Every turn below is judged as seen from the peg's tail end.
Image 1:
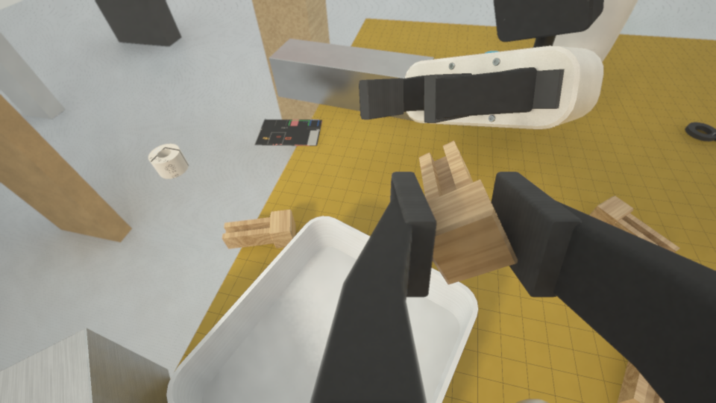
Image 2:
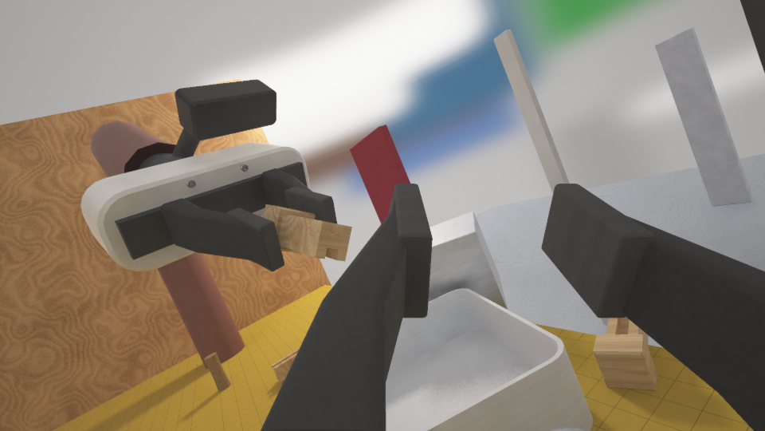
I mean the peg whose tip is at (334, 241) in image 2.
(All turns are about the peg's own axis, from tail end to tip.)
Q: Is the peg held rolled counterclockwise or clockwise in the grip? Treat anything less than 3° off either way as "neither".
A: Counterclockwise
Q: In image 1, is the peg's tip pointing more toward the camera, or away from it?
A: Away
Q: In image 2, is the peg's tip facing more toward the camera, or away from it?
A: Toward
